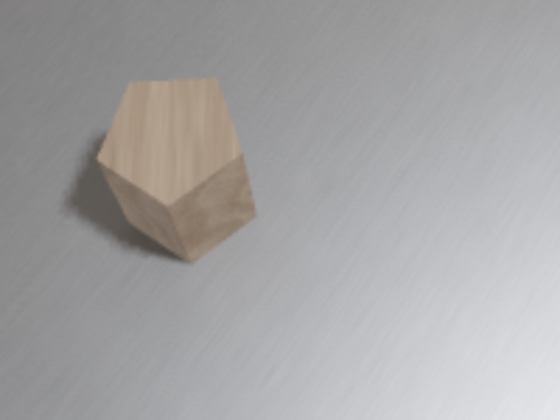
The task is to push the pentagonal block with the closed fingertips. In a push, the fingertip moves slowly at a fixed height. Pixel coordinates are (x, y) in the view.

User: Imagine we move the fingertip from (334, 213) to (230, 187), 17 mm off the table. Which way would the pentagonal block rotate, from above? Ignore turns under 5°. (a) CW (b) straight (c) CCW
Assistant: b
